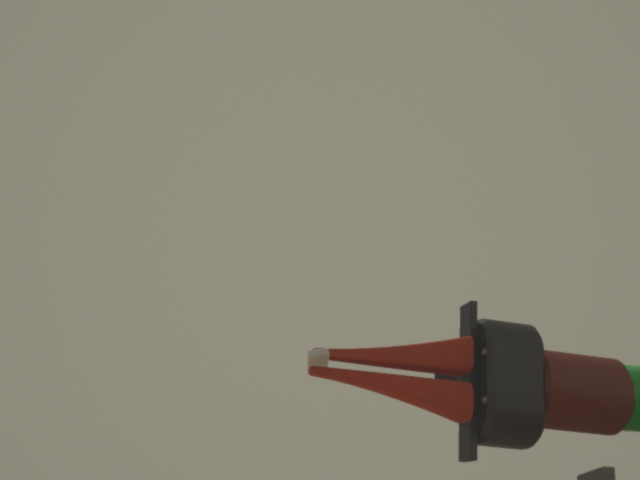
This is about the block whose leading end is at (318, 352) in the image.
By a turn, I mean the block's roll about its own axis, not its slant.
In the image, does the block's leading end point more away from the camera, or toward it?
Toward
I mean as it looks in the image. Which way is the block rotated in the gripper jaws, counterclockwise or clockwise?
Counterclockwise
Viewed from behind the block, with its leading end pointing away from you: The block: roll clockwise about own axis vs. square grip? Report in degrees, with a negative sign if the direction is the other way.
11
